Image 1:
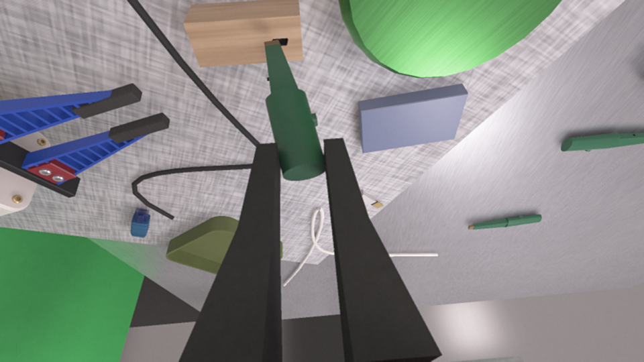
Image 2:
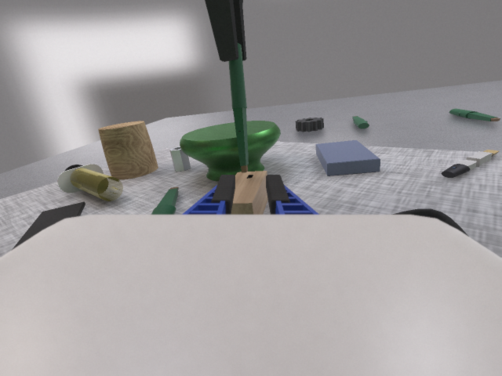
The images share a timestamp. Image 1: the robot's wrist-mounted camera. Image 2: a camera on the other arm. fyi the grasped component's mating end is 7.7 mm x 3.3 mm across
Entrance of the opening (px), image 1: (280, 42)
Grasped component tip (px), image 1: (271, 43)
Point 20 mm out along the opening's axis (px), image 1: (280, 62)
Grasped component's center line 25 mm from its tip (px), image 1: (278, 70)
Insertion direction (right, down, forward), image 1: [-0.07, -0.79, 0.61]
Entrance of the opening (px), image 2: (250, 176)
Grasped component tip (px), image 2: (245, 171)
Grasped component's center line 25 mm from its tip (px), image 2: (242, 138)
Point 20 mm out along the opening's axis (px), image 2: (246, 151)
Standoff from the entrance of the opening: 5 mm
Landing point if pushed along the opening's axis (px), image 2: (245, 178)
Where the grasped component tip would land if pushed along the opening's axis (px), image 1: (271, 38)
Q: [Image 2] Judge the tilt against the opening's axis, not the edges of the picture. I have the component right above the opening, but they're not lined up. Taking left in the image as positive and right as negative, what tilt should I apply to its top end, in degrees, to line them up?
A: 3°
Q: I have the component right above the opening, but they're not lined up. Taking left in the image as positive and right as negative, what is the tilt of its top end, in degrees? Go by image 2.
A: -3°
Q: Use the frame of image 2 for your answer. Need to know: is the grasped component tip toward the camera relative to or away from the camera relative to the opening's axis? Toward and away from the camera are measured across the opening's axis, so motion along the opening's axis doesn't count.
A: Toward
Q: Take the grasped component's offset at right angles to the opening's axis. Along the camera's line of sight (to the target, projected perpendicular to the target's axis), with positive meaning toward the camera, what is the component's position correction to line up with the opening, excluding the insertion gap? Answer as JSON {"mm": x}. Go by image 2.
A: {"mm": -4}
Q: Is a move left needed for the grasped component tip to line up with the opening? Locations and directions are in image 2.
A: No
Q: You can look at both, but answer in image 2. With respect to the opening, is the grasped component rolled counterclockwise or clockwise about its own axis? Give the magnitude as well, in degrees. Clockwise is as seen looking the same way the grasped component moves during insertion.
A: 0°
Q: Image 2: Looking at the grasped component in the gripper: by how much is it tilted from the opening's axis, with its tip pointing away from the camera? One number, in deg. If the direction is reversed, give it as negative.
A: -8
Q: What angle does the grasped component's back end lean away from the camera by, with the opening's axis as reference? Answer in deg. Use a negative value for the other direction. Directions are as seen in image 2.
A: 8
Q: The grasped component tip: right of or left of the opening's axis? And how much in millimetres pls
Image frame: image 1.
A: Left, 5 mm
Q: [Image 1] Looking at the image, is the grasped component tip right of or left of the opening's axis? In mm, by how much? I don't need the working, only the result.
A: Left, 5 mm
